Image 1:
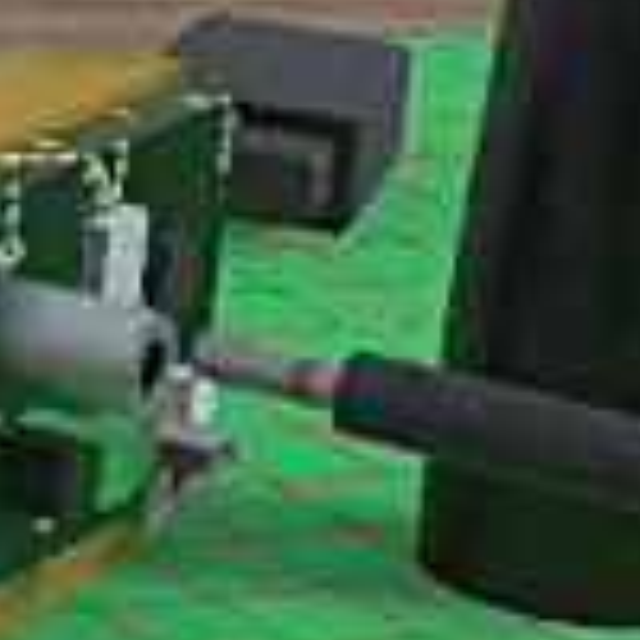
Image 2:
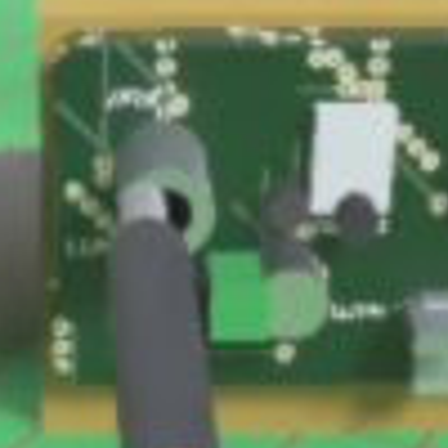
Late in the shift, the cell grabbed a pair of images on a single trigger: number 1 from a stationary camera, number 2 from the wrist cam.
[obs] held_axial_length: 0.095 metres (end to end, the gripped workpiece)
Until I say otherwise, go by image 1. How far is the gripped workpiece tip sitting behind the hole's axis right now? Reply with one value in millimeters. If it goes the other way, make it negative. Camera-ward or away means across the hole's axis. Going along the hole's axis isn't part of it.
-3.4

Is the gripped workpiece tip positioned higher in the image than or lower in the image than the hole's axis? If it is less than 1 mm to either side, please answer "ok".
Higher

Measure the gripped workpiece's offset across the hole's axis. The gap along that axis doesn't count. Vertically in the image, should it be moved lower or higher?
Lower
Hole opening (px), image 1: (152, 366)
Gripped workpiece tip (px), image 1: (202, 353)
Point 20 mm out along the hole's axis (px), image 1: (384, 427)
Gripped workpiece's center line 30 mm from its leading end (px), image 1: (560, 445)
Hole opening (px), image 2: (166, 214)
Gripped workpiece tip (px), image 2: (141, 203)
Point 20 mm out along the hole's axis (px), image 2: (178, 300)
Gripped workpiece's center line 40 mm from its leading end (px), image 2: (163, 399)
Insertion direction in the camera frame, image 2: [0.00, -0.54, 0.84]
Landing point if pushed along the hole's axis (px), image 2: (139, 183)
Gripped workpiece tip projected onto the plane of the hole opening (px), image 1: (142, 338)

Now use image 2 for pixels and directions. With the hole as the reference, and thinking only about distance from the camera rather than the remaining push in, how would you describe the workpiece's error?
Closer to the camera than the target

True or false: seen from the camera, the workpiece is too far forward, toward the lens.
True
